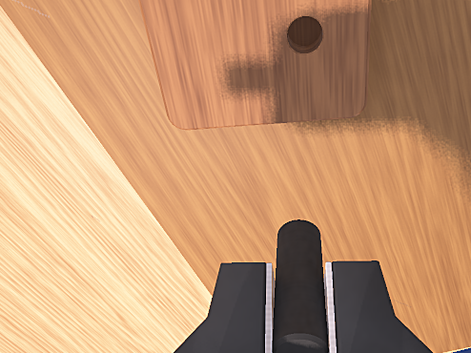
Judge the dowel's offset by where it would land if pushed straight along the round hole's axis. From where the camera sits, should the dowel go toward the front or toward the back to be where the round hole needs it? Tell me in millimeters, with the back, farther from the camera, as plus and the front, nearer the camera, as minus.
-29.1 mm
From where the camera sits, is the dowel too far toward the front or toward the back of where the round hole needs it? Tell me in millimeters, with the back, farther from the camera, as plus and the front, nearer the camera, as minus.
+29.1 mm
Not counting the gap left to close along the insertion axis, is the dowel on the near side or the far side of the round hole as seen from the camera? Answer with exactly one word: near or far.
far
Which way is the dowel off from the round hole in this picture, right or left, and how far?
Left, 4.5 mm
